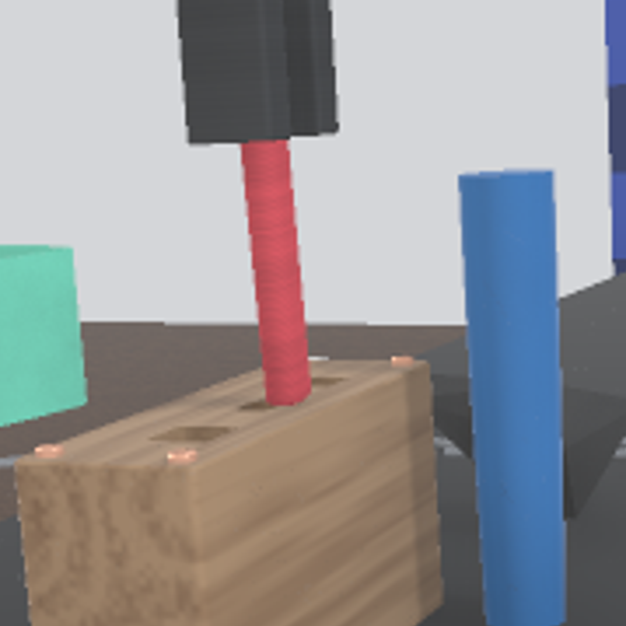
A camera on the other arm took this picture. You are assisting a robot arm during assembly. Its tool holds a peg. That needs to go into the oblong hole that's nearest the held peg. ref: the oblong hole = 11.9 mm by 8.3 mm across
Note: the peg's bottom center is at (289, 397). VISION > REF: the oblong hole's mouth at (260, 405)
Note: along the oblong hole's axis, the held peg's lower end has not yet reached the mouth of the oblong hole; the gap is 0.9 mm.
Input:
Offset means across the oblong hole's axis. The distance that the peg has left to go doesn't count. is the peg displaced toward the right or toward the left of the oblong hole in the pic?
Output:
toward the right
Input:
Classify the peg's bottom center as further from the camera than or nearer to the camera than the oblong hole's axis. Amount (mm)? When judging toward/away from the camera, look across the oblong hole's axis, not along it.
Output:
Can't tell exactly from this view: probably between 0.0 mm and 17.0 mm further. I'd look again from closer, or from another side.
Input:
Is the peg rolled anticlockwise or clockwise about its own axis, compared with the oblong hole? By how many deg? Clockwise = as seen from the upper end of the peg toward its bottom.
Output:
Hard to tell from this view: somewhere between 9 degrees clockwise and 21 degrees anticlockwise. I'd look again from closer, or from another side.
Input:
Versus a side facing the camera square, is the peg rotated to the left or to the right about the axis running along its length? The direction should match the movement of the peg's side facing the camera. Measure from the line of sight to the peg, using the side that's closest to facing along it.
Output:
Left
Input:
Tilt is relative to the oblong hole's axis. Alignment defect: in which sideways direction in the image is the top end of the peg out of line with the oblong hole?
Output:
Left
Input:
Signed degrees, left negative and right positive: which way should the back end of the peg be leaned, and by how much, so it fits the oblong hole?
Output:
+2°
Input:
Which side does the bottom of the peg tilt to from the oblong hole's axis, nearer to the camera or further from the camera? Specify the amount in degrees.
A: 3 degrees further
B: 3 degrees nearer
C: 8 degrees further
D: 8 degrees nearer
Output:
C
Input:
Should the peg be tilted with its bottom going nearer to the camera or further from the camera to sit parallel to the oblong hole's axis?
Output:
Nearer
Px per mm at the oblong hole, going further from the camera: 0.9
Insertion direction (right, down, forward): [0.06, 0.98, 0.20]
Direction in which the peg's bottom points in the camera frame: [0.07, 0.94, 0.34]
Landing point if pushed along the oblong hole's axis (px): (289, 402)
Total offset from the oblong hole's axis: 6.4 mm
